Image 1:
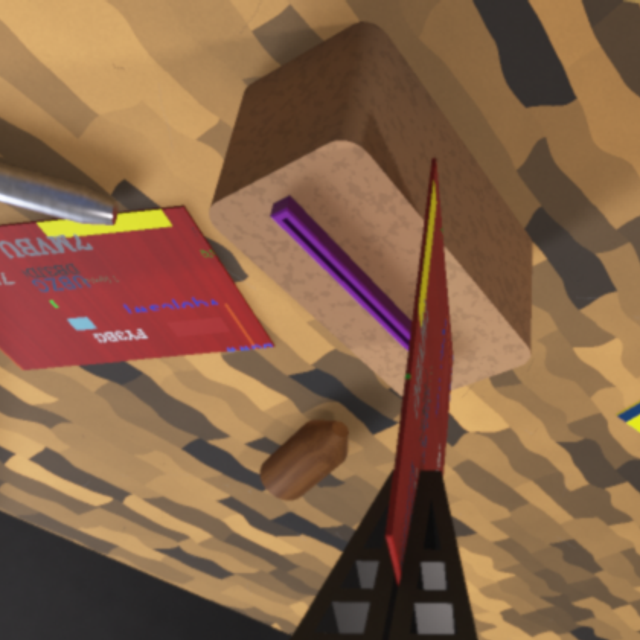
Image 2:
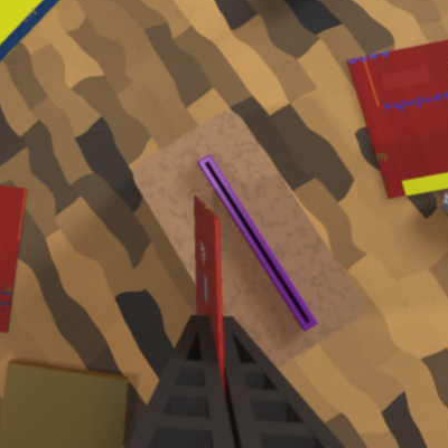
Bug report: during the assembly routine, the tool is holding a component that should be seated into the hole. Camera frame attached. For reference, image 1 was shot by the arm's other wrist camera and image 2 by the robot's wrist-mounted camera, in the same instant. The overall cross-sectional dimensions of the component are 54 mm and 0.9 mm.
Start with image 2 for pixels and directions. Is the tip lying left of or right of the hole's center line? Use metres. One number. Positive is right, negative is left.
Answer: -0.0183
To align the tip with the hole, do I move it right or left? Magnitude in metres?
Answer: 0.0183 m right
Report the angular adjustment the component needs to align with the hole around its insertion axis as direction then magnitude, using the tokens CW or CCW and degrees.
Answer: CCW 31
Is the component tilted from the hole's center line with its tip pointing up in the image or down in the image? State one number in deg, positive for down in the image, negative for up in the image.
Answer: -2
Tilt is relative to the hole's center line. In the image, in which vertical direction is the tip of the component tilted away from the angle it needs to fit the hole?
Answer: Up
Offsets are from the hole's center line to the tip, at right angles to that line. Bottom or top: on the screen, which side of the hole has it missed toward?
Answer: bottom
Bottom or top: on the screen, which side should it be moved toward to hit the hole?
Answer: top
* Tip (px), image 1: (444, 269)
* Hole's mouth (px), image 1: (370, 304)
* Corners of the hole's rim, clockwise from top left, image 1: (284, 223), (289, 220), (439, 370), (435, 372)
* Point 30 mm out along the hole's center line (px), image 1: (355, 406)
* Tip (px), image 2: (197, 287)
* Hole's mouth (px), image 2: (255, 239)
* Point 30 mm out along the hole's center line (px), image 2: (271, 248)
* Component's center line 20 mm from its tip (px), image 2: (200, 301)
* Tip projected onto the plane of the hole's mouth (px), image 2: (196, 285)
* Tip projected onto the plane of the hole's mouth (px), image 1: (444, 262)
